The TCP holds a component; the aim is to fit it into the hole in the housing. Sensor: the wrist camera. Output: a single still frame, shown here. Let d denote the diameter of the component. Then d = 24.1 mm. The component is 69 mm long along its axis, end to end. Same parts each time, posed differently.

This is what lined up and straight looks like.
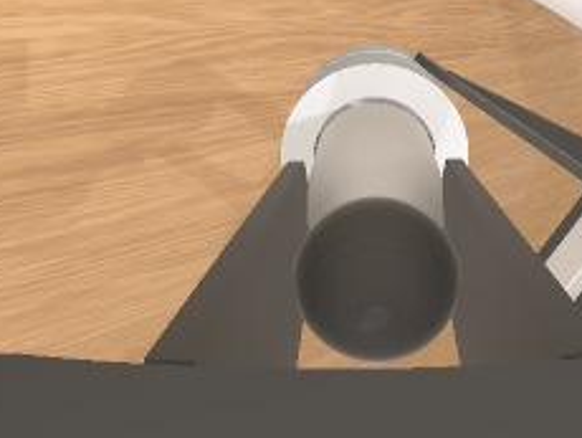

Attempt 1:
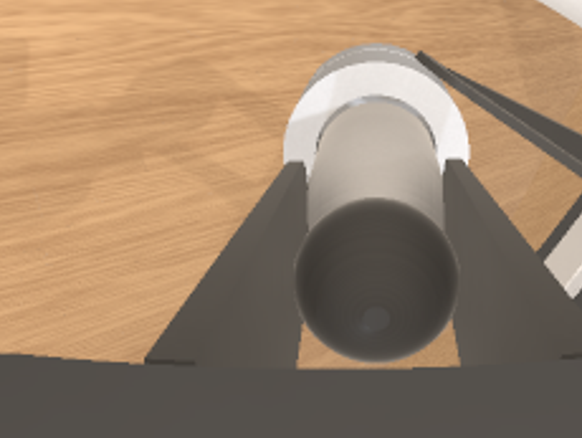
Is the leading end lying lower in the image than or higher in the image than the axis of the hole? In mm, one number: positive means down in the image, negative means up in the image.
0
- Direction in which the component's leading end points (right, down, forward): [-0.01, -0.18, 0.98]

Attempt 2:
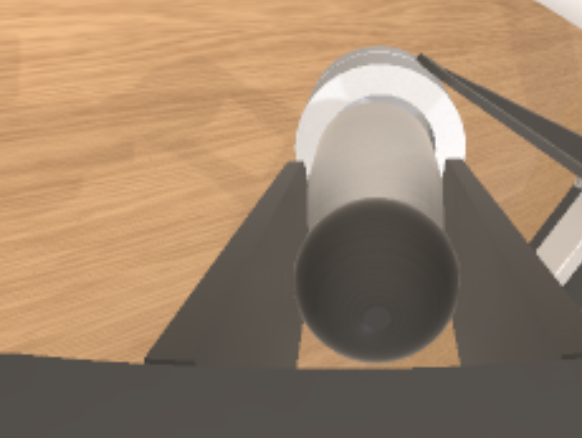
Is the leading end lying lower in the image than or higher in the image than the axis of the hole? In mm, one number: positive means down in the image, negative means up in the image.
-3
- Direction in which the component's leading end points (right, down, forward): [-0.02, -0.18, 0.98]

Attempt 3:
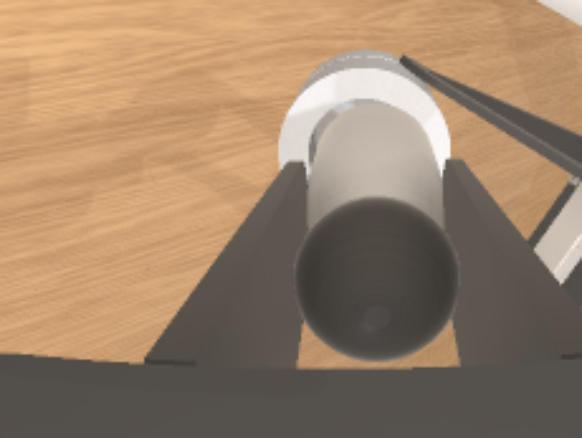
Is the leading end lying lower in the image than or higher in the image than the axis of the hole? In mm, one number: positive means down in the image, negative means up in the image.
-3
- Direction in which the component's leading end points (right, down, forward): [-0.02, -0.18, 0.98]

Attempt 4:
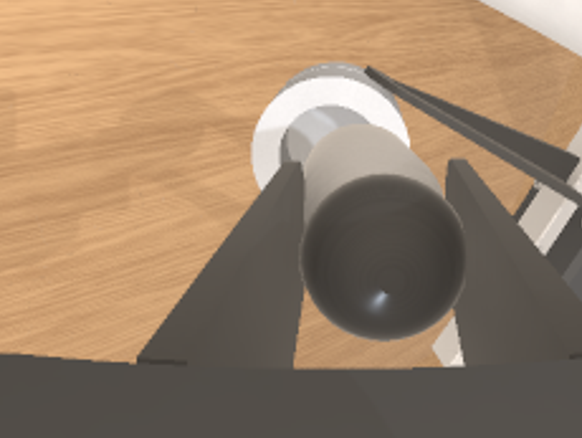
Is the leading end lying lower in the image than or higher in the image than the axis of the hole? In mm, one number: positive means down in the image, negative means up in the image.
-1
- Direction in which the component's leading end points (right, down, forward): [-0.09, -0.05, 1.00]
